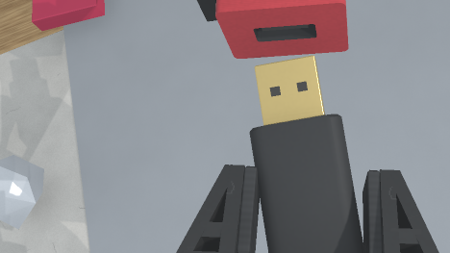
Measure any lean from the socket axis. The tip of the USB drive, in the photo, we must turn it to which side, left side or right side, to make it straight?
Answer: right
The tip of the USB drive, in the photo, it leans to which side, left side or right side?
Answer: left
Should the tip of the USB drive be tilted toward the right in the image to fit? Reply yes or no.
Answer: yes
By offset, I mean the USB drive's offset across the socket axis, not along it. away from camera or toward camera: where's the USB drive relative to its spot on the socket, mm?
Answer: toward camera, 1.7 mm
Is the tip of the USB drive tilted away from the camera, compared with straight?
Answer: No
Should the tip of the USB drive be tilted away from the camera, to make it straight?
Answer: Yes
